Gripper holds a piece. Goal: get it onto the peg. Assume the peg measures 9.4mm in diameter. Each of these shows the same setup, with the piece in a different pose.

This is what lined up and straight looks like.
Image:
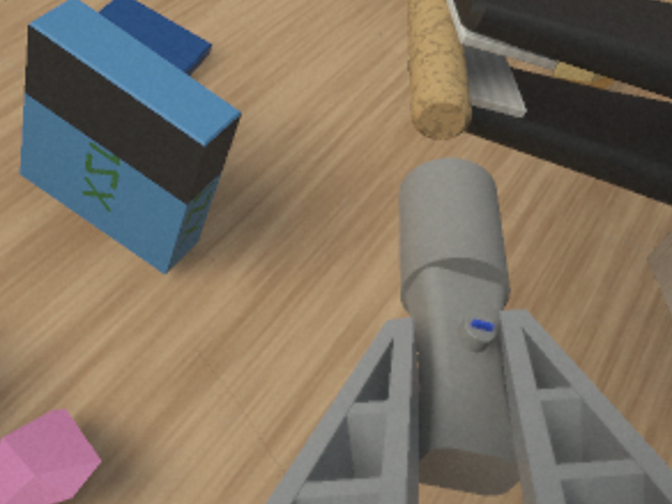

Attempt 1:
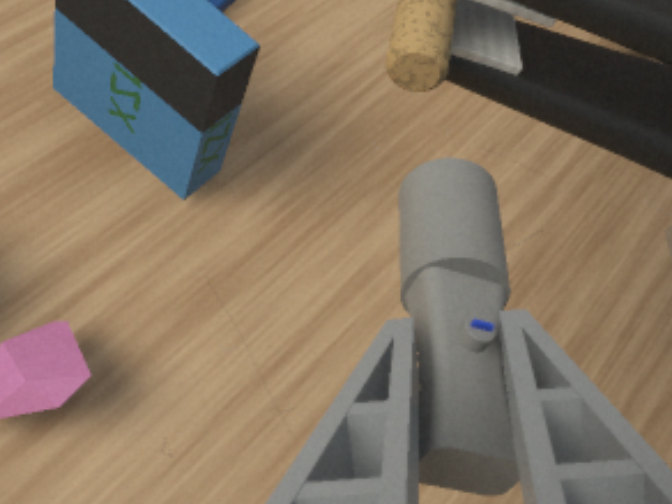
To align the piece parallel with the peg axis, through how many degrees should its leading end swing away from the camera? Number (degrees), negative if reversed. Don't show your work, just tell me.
-5
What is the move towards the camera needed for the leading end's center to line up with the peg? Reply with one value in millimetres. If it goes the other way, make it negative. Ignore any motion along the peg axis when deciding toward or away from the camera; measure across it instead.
6.2
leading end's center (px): (447, 194)

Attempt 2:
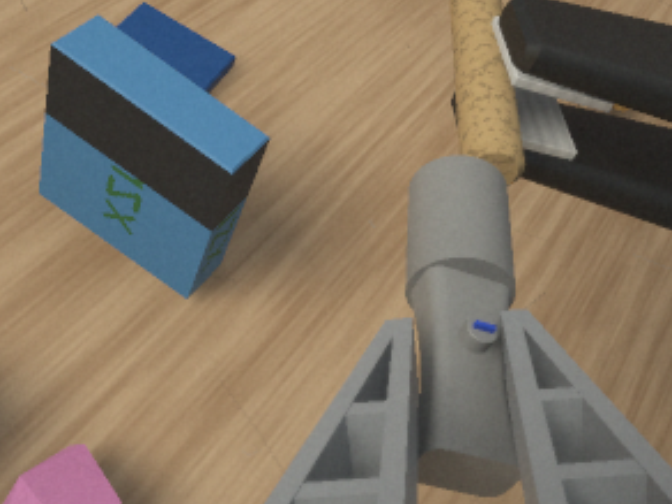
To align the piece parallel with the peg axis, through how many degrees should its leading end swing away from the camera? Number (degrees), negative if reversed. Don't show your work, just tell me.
1
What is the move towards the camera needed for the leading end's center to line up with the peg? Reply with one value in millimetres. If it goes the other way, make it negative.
-0.9
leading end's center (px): (457, 190)

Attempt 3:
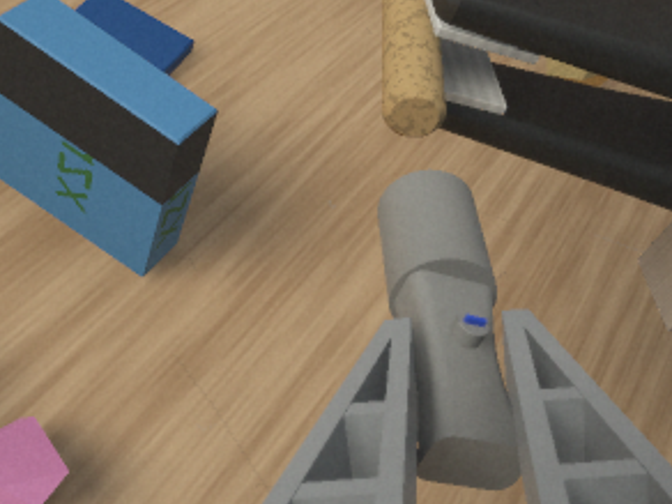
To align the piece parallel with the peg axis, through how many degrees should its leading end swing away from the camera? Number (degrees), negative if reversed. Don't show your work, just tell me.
-5
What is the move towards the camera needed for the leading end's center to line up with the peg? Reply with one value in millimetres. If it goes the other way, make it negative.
7.1
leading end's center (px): (425, 207)

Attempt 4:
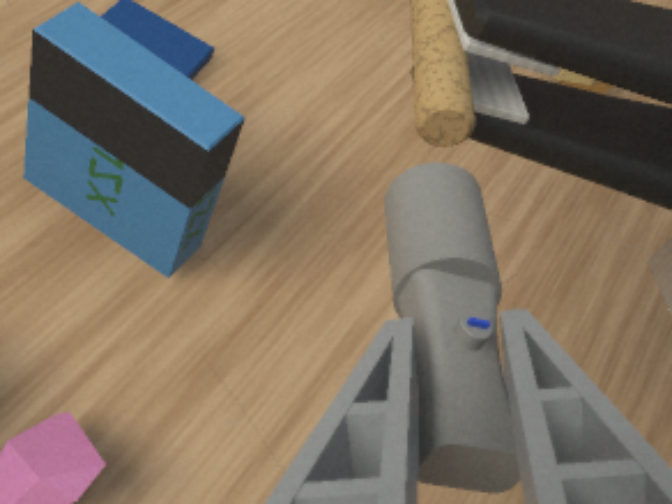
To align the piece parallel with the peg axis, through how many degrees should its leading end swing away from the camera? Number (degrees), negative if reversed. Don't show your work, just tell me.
-2
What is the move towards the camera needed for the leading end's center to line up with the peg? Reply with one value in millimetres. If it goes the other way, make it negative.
-0.6
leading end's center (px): (432, 199)

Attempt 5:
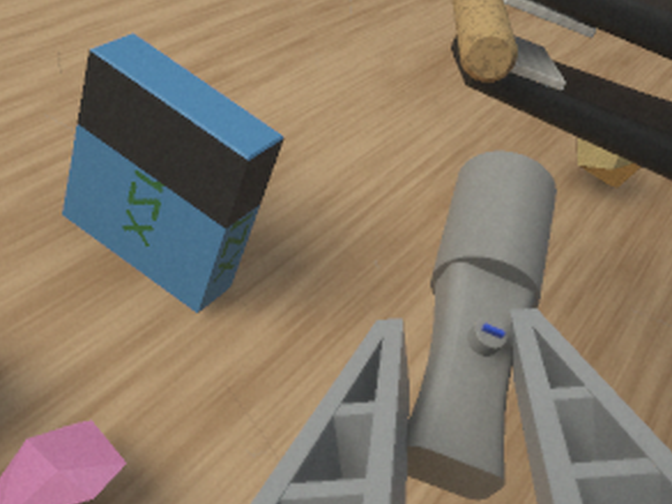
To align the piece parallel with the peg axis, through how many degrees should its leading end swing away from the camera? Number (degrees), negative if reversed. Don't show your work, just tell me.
13
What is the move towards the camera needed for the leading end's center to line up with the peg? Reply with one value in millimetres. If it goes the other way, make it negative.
7.3
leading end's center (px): (506, 186)

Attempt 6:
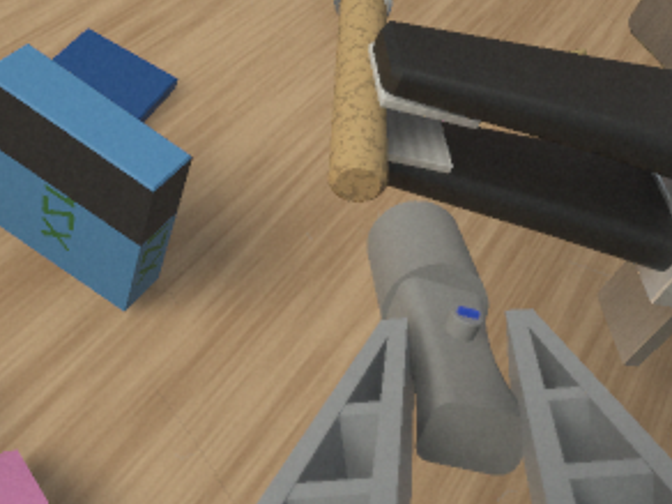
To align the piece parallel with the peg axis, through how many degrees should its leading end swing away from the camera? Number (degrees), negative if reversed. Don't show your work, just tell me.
-18
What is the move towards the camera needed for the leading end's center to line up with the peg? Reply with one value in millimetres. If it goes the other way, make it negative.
-1.2
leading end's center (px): (413, 242)

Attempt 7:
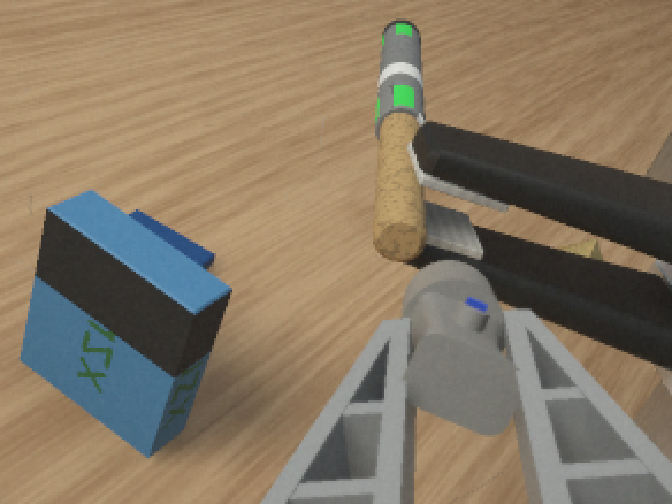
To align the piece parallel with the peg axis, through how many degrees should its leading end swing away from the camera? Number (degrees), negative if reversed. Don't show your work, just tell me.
-21
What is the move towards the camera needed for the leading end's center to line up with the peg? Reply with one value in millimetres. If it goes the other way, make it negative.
0.4
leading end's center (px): (448, 305)
